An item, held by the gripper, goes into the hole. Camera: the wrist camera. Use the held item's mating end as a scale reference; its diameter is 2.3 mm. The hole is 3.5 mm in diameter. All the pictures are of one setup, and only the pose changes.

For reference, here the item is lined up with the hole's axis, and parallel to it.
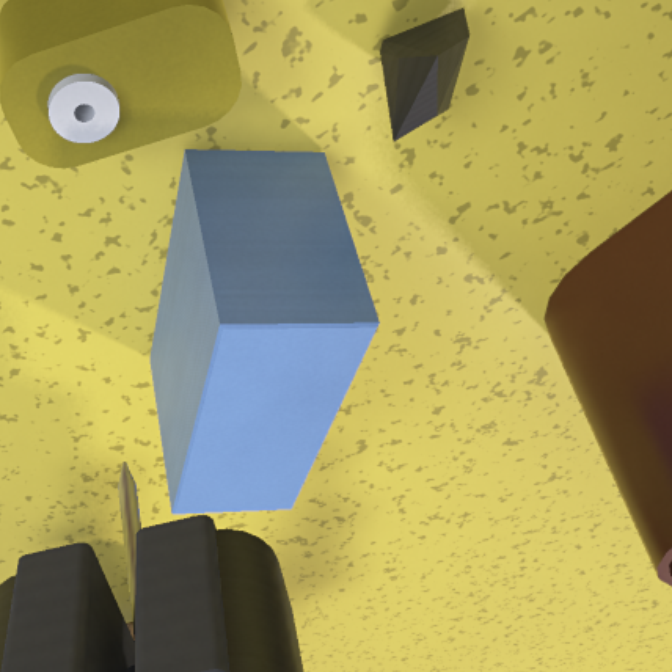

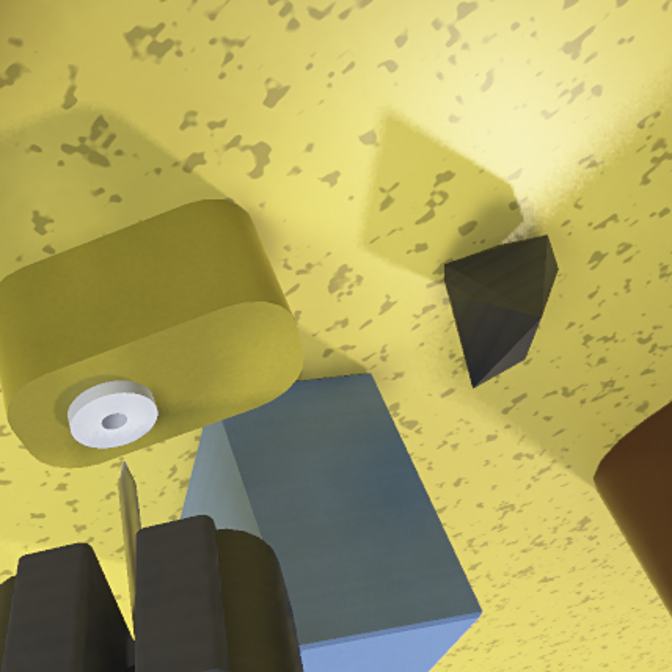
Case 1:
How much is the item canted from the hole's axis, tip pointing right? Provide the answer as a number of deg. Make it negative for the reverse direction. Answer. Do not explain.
+7
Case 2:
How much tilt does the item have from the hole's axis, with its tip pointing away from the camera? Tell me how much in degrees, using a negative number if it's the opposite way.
0
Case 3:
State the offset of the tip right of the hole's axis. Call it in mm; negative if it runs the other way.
-0.1
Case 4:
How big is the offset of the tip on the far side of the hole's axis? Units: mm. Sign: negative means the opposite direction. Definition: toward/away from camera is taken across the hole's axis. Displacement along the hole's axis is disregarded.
-2.1
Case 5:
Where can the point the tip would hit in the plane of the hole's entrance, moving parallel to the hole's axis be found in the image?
[111, 412]
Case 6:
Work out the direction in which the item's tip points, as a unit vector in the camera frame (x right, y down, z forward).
[-0.11, -0.84, 0.53]
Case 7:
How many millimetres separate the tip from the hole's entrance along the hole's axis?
8.0 mm
